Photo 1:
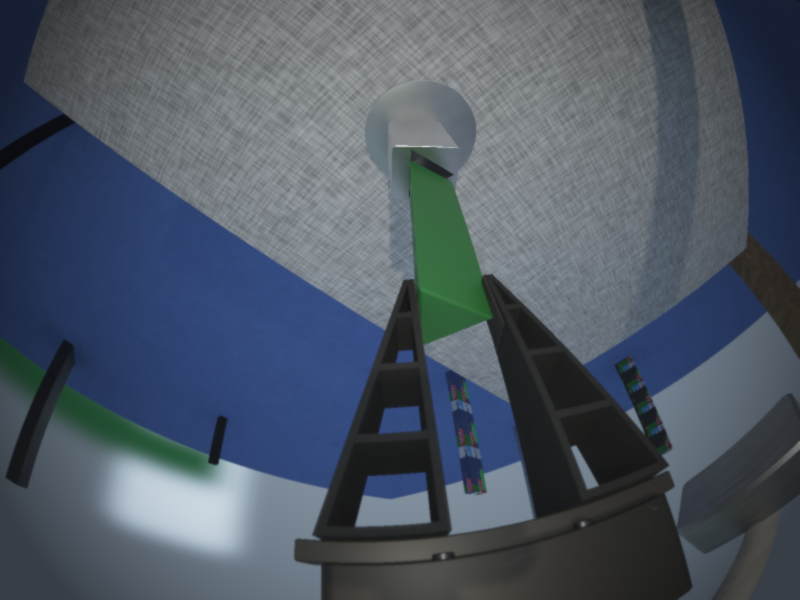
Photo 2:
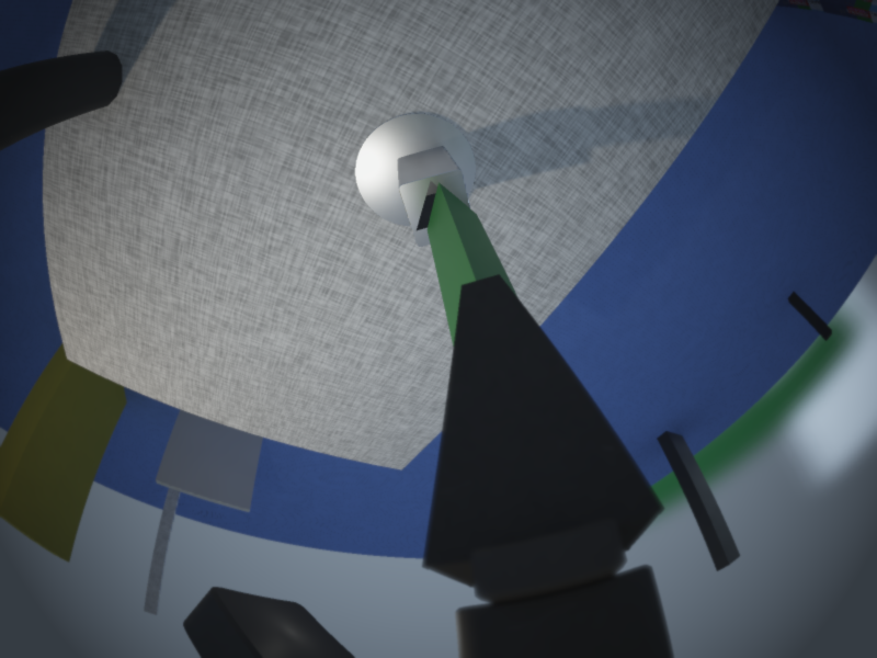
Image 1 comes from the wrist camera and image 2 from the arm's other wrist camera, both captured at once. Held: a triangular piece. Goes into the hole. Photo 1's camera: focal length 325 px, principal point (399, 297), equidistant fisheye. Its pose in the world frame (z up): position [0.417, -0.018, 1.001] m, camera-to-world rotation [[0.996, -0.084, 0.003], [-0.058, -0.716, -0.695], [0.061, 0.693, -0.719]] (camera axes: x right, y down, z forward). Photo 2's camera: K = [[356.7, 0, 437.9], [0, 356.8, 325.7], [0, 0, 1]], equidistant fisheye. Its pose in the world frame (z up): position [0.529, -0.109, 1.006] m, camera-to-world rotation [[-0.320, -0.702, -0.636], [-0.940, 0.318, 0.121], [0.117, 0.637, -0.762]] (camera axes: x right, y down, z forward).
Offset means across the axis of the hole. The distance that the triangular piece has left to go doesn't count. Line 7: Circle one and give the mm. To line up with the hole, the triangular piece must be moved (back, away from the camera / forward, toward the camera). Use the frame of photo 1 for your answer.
Forward, toward the camera, 5.1 mm
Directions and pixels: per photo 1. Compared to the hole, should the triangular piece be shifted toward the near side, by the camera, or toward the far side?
Toward the near side, 5.1 mm.
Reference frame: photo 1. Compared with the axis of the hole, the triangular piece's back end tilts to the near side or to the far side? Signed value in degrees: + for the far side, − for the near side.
-1.2
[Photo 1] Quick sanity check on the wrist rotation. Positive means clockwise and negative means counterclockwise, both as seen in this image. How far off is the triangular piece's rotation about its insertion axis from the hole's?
-3.4°
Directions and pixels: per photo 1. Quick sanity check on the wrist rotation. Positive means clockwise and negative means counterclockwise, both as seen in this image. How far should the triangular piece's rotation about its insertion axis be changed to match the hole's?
3.4°
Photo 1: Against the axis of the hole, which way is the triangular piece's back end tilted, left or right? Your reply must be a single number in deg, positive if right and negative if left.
-3.1
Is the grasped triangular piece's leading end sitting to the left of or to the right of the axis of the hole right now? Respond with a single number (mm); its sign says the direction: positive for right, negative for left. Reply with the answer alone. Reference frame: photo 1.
-2.5
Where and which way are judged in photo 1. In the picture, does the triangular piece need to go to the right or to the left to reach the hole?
It needs to go to the right.
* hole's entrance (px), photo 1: (425, 173)
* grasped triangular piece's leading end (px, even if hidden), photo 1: (423, 181)
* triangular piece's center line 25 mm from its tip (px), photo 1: (426, 197)
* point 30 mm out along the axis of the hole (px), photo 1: (431, 192)
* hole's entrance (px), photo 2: (438, 209)
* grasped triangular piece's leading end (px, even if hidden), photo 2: (447, 208)
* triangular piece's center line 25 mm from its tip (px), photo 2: (453, 225)
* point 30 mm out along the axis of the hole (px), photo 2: (444, 228)
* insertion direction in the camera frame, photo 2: [-0.12, -0.64, 0.76]
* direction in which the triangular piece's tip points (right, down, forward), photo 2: [-0.13, -0.68, 0.72]
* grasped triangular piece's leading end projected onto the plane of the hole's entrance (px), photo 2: (447, 208)
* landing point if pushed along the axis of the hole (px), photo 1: (423, 181)
